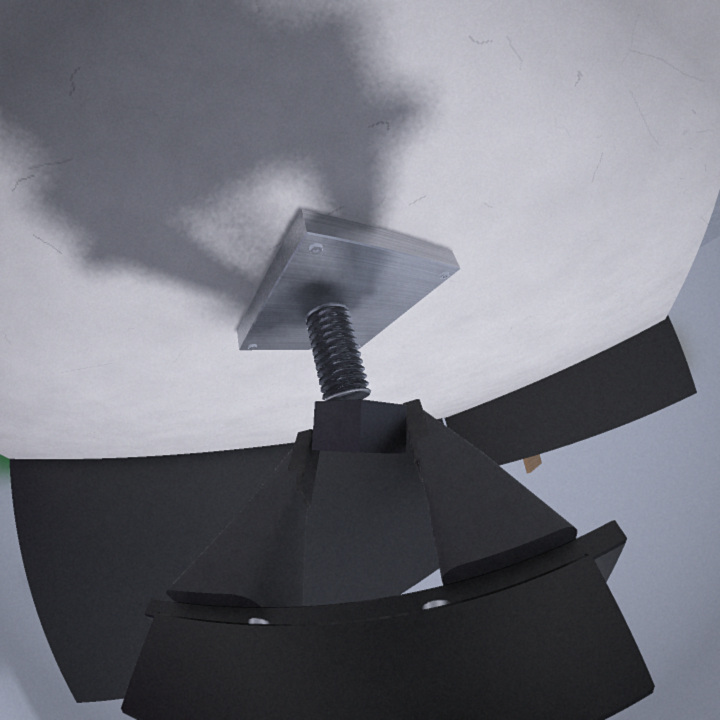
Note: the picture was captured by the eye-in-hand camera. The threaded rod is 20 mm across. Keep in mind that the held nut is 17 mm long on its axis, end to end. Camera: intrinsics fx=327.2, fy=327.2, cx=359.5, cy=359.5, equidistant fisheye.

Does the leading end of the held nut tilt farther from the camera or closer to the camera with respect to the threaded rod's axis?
Closer
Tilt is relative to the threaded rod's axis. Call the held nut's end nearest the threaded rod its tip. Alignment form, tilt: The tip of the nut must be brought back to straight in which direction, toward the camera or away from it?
The tip must be brought back 2° away from the camera.
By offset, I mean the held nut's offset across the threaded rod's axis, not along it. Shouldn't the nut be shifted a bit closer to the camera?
No
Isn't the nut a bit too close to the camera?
Yes
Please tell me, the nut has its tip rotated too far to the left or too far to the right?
Too far to the right.
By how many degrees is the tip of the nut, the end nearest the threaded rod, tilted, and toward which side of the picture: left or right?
16° to the right
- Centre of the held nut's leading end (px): (360, 406)
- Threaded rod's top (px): (347, 399)
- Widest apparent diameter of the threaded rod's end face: 46 px
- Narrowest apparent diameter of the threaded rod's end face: 9 px
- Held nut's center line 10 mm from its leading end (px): (359, 433)
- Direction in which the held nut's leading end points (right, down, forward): [0.04, -0.96, 0.27]
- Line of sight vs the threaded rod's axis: 78 degrees
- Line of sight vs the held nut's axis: 82 degrees
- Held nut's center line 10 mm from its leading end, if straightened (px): (367, 432)
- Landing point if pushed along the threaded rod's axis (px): (357, 394)
